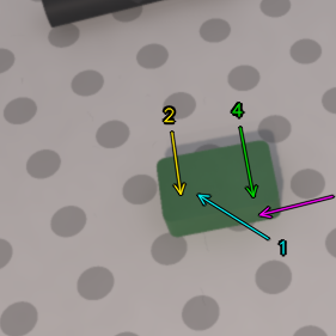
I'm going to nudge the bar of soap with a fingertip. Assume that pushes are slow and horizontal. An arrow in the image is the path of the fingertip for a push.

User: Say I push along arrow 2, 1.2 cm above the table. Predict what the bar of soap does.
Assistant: It slides, and turns counterclockwise by about 30° (seen from above).
